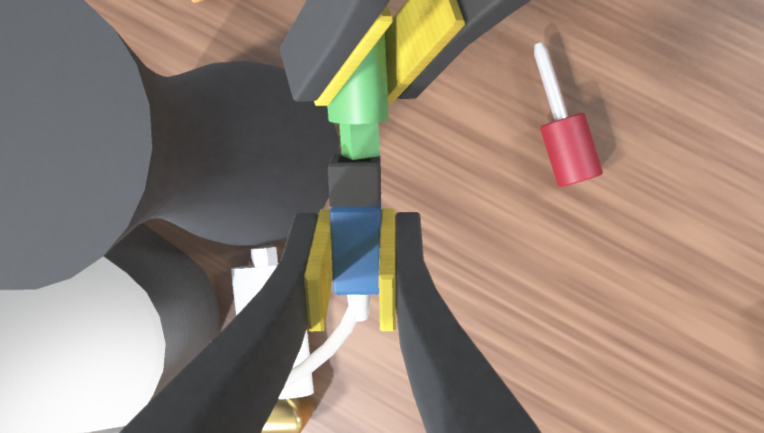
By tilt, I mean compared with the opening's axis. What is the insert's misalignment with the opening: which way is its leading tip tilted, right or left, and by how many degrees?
Right, 2 degrees

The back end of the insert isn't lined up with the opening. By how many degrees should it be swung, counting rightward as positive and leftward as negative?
+2°

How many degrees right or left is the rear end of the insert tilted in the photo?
2° left.

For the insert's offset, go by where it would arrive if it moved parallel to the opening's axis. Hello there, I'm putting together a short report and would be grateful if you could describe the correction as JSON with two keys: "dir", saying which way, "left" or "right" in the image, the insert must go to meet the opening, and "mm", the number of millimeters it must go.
{"dir": "left", "mm": 1.0}

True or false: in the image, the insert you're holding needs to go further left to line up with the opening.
True
